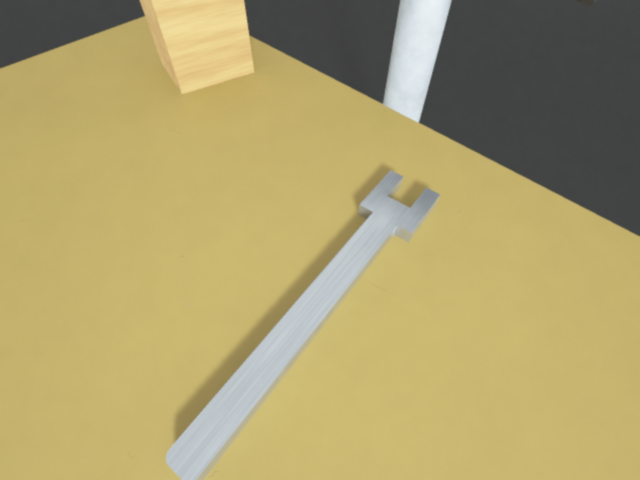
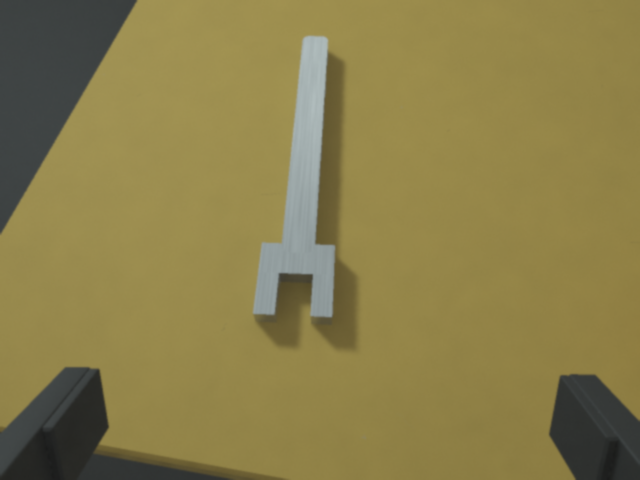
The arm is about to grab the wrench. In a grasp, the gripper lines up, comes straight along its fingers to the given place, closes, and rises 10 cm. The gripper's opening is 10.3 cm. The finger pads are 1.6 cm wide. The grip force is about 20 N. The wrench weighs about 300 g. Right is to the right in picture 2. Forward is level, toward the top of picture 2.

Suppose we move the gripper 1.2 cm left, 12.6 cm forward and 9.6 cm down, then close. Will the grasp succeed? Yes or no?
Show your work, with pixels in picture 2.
Open fingertips: [205, 199] and [400, 200]
Their height above the table: 1.4 cm
Way in: clear.
The fingers overlap it by 0.3 cm from their tips.
Width at the pads: 1.6 cm
Once gripped, the pads press on it head-on.
Weight: about 300 g
Center of mass: [305, 168]
The pads can hold that.
Answer: Yes

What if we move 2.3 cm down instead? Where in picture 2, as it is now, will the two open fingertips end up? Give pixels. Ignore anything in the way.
[137, 418] and [519, 424]

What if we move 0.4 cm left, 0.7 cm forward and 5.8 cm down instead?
[163, 419] and [469, 424]
